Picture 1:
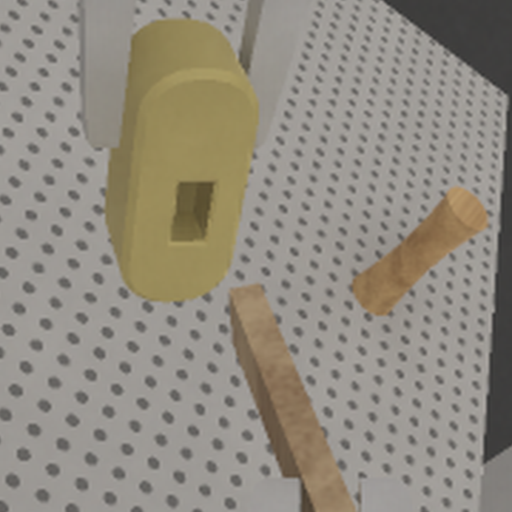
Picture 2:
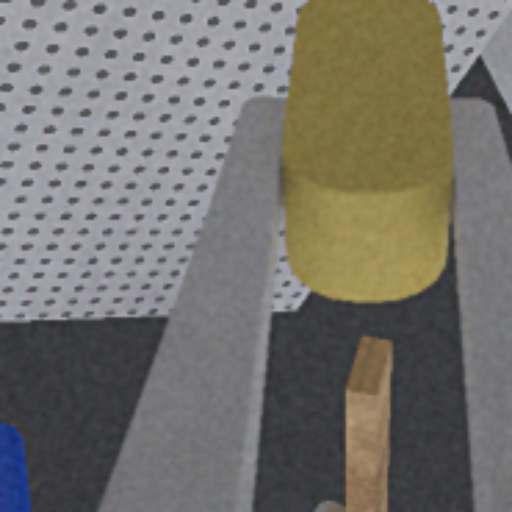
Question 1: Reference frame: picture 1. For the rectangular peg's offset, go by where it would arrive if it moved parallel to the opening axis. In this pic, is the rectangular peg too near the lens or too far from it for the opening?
Too near

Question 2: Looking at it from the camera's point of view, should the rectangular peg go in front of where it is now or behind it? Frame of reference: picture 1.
behind

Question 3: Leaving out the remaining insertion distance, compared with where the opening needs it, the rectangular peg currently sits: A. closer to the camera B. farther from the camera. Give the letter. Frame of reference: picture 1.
A

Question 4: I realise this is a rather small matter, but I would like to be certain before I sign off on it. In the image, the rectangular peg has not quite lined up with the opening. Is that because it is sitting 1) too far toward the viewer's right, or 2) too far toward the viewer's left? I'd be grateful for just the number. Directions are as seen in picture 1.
1

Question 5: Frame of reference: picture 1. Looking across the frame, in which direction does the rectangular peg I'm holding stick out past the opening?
To the right.

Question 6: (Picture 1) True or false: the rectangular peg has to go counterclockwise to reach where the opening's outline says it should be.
False.

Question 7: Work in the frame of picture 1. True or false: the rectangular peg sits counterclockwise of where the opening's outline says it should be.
True.

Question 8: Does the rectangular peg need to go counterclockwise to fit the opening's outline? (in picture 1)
No
